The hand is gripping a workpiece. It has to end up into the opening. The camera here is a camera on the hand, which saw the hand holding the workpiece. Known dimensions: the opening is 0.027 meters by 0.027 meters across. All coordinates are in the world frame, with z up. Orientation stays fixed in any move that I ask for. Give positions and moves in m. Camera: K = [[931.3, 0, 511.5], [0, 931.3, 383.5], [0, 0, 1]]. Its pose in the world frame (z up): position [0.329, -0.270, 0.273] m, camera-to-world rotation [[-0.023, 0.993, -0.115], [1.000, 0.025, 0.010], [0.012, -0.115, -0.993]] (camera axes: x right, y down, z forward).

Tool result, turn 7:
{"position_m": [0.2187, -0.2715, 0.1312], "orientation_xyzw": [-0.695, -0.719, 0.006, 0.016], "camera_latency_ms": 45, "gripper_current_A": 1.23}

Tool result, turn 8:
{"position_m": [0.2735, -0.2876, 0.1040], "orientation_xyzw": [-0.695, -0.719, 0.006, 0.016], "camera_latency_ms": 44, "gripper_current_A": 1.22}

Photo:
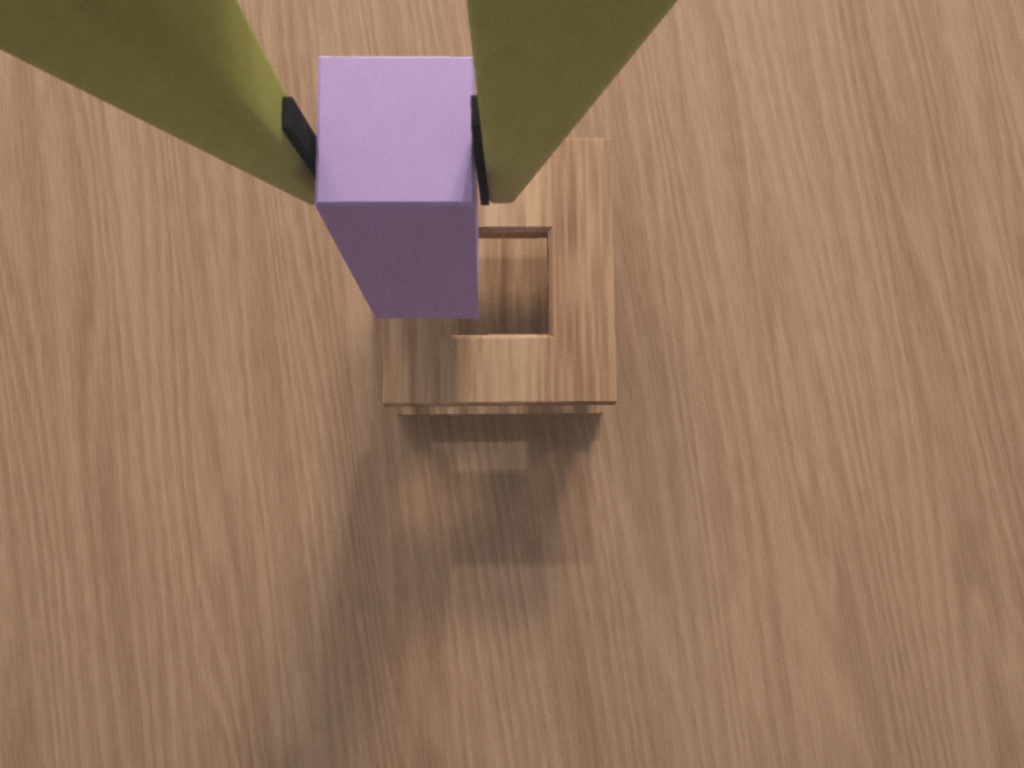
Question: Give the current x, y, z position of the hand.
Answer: [0.2735, -0.2876, 0.1040]
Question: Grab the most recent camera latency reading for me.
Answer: 44 ms
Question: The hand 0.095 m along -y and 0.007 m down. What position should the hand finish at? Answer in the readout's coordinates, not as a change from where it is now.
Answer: [0.2735, -0.3826, 0.0970]
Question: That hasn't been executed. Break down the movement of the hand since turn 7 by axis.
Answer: [0.0548, -0.0161, -0.0272]
